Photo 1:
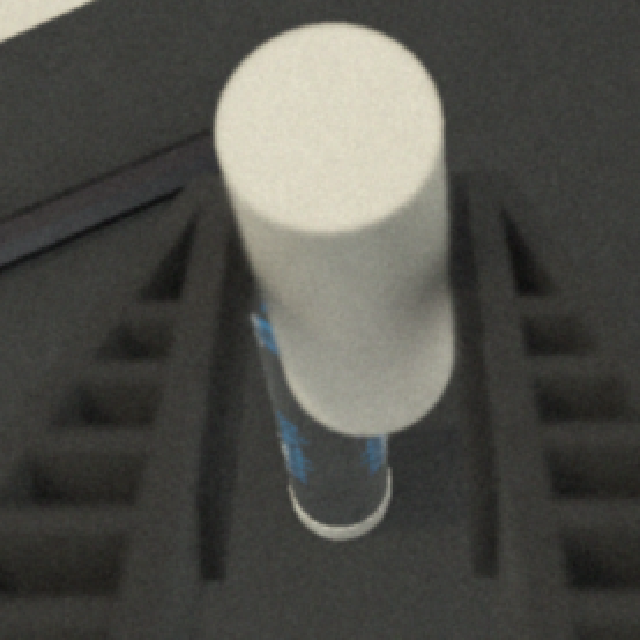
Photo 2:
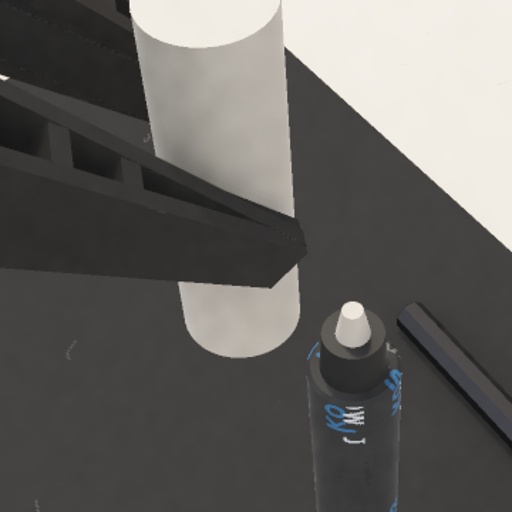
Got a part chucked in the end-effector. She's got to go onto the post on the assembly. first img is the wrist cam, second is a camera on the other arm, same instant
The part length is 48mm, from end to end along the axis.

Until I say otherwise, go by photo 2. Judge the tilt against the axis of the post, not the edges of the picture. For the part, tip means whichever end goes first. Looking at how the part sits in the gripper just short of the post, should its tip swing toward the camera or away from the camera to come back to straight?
Its tip should swing 2° away from the camera.
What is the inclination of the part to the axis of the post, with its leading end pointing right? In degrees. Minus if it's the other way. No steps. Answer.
-1
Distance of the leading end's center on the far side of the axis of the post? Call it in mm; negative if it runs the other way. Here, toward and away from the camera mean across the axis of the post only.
-7.5
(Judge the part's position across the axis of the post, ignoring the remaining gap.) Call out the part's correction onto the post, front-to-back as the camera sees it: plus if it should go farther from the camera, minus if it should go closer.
+7.5 mm
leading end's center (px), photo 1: (368, 352)
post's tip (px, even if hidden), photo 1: (307, 231)
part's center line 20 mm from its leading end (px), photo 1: (354, 273)
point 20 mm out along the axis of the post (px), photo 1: (296, 150)
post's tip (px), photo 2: (352, 310)
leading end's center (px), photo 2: (242, 313)
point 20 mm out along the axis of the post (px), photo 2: (350, 211)
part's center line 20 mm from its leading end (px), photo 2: (229, 201)
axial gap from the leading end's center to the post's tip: 11.1 mm
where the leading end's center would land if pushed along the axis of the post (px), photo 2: (249, 363)
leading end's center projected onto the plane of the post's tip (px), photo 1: (370, 388)
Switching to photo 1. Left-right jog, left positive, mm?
4.4 mm
